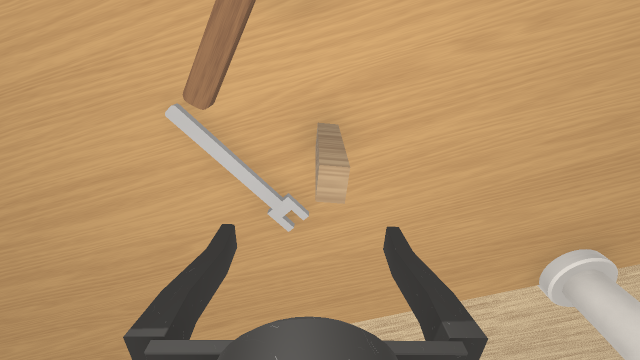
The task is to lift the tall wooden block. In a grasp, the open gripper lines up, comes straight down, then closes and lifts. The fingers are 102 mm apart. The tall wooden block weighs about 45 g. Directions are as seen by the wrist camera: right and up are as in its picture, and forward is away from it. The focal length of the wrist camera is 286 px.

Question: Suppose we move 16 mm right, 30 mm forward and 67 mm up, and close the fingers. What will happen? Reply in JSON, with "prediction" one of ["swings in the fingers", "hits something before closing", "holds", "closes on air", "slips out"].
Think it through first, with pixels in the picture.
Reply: Open fingertips: [267, 143] and [396, 146]
Their height above the table: 86 mm
Way in: clear.
The fingers overlap it by 30 mm from their tips.
Width at the pads: 21 mm
Once gripped, the pads press on it head-on.
Weight: about 45 g
Center of mass: [328, 156], 14 mm horizontally from the middle of where it's gripped
The pads can hold that.
Answer: {"prediction": "holds"}
